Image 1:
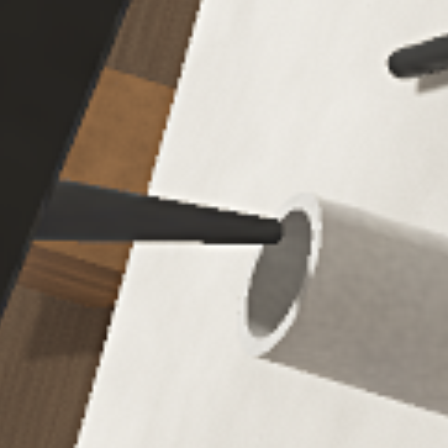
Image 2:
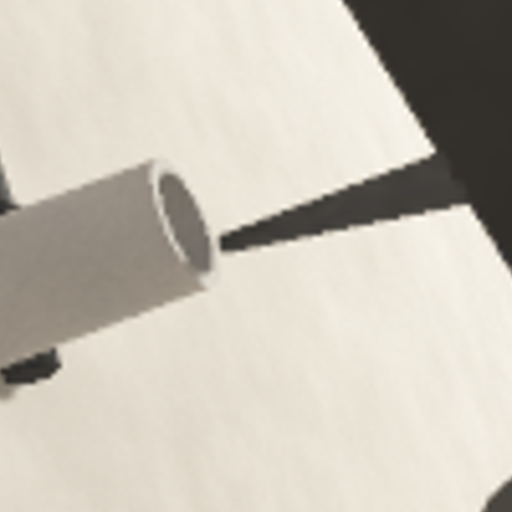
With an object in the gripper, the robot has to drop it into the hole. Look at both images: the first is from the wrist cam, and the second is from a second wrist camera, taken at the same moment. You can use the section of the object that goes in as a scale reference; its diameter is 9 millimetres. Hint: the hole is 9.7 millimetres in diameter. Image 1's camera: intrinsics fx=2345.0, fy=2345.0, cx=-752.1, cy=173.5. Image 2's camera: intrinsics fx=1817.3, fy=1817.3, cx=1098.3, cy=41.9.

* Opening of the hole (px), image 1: [278, 273]
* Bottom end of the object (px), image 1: [275, 231]
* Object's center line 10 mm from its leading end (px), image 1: [143, 218]
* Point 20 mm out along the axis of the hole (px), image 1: [4, 189]
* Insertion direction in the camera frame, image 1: [0.95, 0.30, -0.06]
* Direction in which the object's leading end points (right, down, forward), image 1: [0.98, 0.10, 0.15]
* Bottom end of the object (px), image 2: [223, 244]
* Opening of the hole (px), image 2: [186, 222]
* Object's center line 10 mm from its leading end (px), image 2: [327, 214]
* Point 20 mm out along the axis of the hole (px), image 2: [412, 137]
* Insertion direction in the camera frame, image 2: [-0.91, 0.36, -0.18]
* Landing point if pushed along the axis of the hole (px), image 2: [203, 251]
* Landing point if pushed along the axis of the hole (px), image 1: [299, 239]
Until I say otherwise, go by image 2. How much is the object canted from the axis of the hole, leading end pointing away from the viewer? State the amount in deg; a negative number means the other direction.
16
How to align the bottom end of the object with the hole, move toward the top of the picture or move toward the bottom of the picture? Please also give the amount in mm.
3 mm up
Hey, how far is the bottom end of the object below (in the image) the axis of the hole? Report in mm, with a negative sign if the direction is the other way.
3
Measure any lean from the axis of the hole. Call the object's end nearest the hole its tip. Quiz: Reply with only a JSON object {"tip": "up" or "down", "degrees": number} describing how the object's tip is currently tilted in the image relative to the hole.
{"tip": "up", "degrees": 4}
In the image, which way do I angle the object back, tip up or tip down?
Tip down
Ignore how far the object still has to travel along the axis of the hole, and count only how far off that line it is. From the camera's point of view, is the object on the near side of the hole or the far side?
The far side.
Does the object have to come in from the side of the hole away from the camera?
Yes
